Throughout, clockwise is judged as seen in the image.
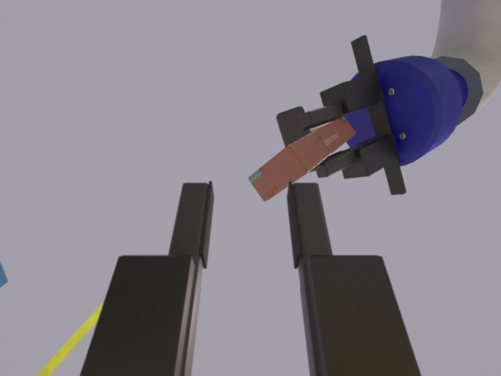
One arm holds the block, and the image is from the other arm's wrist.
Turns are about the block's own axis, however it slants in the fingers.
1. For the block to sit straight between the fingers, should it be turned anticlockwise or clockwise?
clockwise
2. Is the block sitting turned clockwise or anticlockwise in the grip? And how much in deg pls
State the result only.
anticlockwise, 20 deg
